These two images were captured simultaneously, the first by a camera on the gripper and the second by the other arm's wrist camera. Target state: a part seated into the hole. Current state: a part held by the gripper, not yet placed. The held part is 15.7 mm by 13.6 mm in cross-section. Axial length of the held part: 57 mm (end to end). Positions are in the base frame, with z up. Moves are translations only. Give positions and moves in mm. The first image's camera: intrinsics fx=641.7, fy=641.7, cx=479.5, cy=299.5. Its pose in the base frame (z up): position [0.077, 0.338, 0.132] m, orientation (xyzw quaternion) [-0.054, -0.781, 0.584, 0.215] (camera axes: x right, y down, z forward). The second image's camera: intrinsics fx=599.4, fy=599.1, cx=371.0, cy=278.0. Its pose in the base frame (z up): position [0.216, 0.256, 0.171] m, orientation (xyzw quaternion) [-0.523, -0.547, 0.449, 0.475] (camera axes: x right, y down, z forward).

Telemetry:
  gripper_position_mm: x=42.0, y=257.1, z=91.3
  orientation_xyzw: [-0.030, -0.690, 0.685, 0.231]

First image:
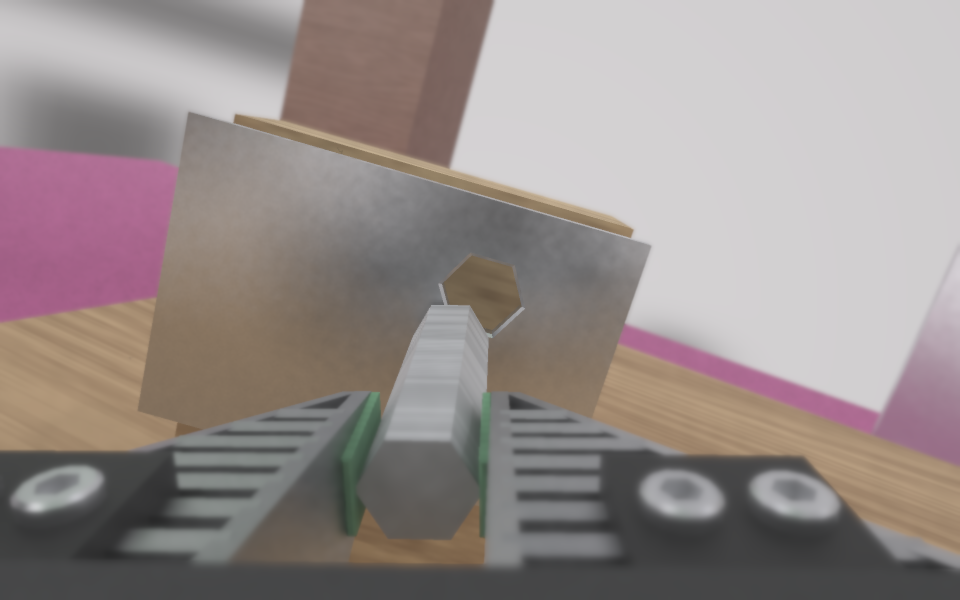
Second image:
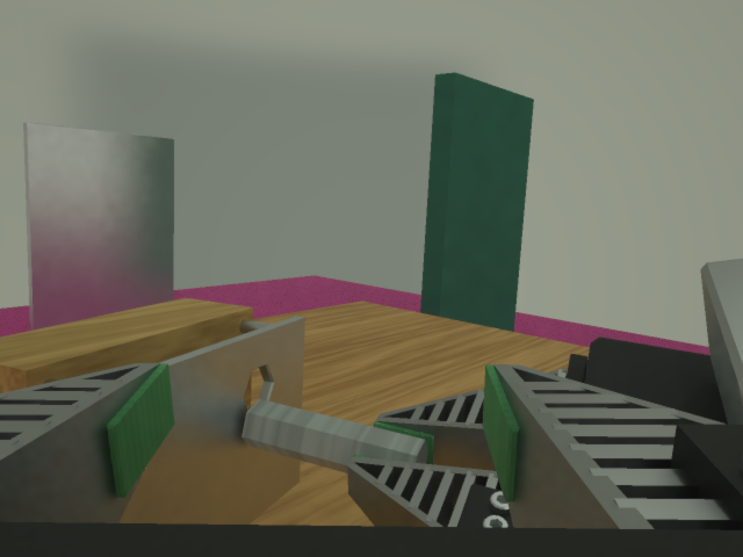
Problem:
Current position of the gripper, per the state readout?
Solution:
x=42.0, y=257.1, z=91.3

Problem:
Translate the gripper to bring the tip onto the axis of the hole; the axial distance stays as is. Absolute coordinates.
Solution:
x=38.5, y=258.6, z=101.2

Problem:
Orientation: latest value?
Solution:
[-0.030, -0.690, 0.685, 0.231]

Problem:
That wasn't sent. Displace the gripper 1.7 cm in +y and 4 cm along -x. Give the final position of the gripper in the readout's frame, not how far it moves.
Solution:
x=2.0, y=274.1, z=91.3
